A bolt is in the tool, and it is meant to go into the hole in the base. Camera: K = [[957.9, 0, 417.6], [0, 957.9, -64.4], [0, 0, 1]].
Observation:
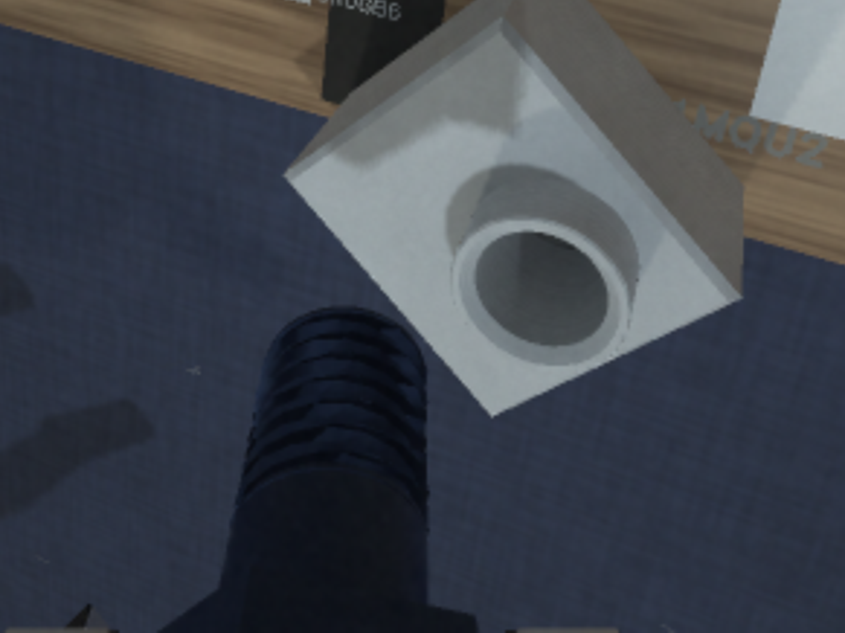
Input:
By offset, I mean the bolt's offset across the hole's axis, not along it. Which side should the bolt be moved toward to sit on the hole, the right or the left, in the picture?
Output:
right

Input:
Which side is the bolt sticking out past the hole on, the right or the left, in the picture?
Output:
left

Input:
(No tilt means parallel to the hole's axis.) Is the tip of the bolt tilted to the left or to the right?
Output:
The tip is tilted to the left.

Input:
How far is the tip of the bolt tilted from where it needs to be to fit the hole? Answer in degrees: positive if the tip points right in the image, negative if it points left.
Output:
-17.5°

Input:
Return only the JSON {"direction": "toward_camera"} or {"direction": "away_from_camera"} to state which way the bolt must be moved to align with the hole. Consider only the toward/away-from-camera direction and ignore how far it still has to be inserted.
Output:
{"direction": "away_from_camera"}

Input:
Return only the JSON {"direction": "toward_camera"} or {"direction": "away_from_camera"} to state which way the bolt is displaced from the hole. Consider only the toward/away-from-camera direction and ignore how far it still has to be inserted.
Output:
{"direction": "toward_camera"}

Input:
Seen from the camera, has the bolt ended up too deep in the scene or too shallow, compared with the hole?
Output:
Too shallow

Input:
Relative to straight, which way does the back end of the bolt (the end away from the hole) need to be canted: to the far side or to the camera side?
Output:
Far side

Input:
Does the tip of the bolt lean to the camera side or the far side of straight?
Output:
It leans to the far side, by 5.8°.

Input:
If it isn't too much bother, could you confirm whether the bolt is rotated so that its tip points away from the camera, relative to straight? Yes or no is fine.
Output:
Yes
